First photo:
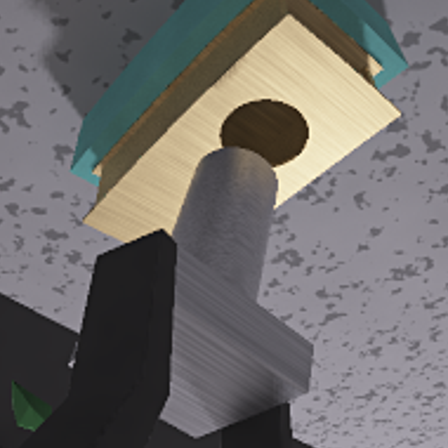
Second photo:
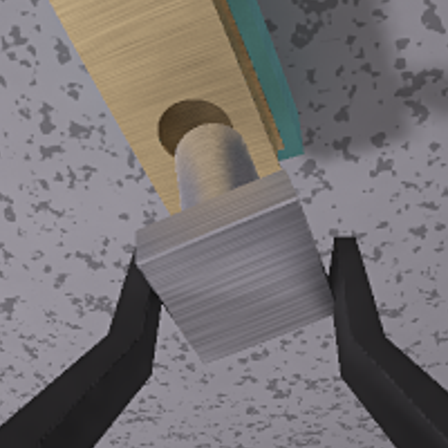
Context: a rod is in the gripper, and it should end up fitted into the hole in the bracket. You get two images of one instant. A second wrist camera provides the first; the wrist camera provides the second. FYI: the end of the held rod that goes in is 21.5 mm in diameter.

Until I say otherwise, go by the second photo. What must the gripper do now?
Tilt the rod's rear end 9° left and 9° farther from the camera, pivoting on its tip. Move the rod 5.7 mm left and 6.8 mm farther from the camera. Then guide it straight in.
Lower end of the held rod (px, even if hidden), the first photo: (237, 178)
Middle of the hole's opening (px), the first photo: (264, 135)
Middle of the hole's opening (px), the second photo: (195, 132)
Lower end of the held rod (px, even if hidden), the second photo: (211, 154)
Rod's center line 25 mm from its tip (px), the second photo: (222, 197)
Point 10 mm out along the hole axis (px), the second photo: (192, 149)
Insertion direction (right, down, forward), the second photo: [0.01, -0.66, 0.75]
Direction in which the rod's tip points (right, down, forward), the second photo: [-0.17, -0.55, 0.82]
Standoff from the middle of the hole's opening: 21.3 mm
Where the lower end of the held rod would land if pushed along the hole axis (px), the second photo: (214, 117)
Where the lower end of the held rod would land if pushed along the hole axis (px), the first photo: (234, 127)
